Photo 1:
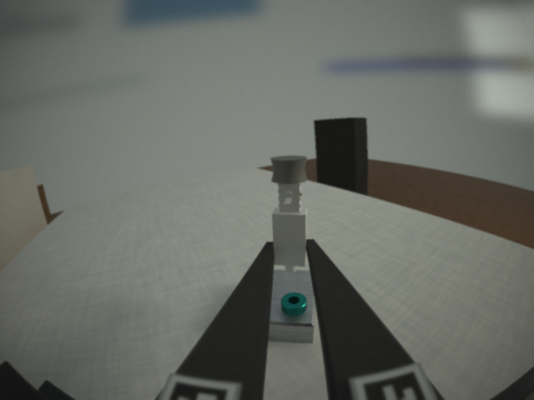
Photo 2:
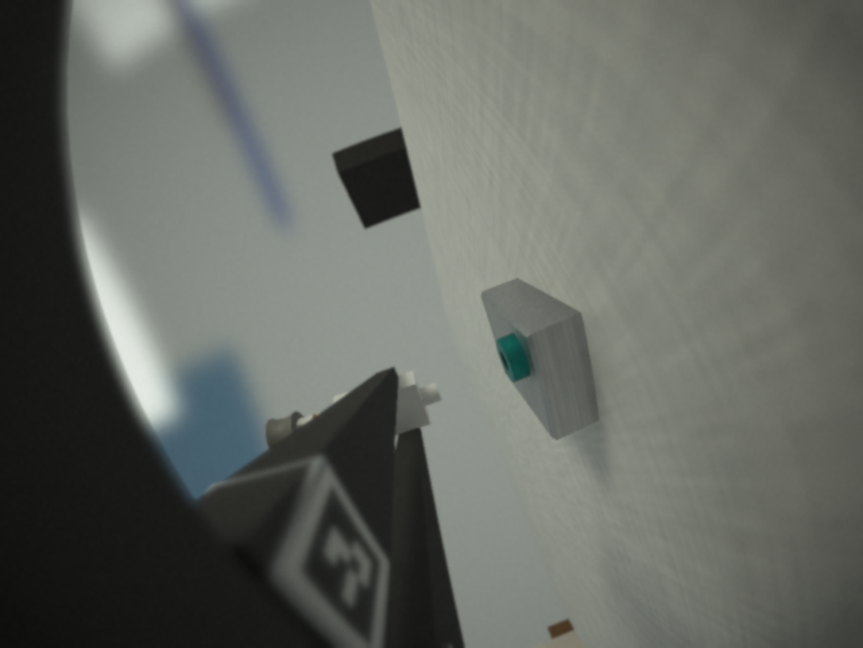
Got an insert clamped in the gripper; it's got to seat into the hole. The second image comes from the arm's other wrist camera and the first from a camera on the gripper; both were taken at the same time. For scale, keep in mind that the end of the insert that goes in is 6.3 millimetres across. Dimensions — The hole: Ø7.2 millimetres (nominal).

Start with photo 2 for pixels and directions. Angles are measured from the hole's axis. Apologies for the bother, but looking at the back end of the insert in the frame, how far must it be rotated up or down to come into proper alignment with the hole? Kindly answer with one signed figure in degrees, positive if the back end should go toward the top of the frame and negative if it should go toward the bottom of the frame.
-2.2°
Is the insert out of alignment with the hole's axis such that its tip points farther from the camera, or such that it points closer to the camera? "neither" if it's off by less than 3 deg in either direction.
neither
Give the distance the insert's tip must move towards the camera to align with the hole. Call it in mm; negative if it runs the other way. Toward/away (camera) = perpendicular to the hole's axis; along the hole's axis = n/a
-0.7
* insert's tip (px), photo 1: (290, 269)
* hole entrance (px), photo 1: (293, 300)
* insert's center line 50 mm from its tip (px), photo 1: (289, 181)
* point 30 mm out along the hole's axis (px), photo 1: (292, 260)
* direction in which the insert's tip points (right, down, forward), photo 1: [0.05, 0.95, 0.30]
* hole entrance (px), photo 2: (504, 361)
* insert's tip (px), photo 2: (438, 391)
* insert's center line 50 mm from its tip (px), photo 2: (304, 433)
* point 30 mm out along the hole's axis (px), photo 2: (422, 393)
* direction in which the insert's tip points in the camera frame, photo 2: [0.95, -0.32, 0.02]
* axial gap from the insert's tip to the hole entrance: 24.5 mm
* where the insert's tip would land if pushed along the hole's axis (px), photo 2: (506, 365)
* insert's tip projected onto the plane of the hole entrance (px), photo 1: (292, 301)
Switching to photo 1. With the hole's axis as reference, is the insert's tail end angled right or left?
right
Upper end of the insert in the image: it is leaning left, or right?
right
